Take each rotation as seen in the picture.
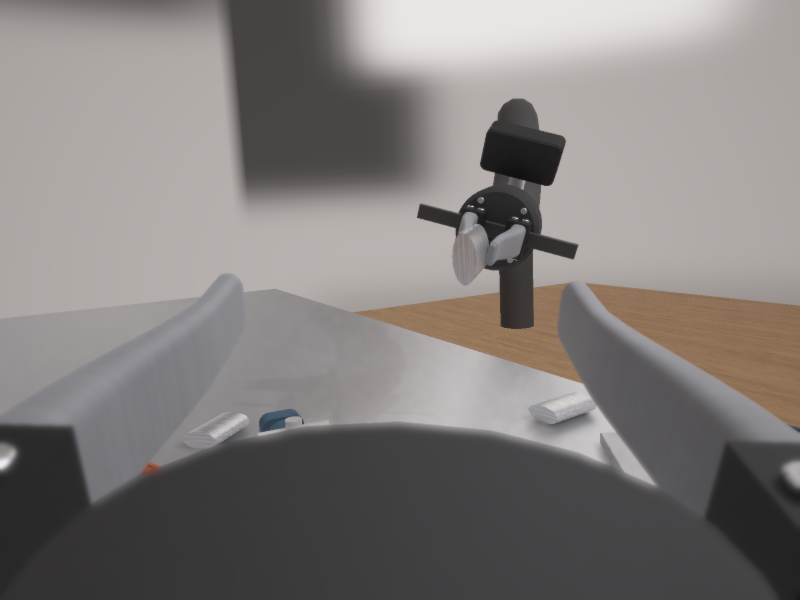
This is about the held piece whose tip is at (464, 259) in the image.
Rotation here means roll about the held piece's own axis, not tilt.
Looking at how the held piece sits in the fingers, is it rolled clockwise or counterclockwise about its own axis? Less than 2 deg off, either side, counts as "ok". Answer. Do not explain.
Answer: Counterclockwise
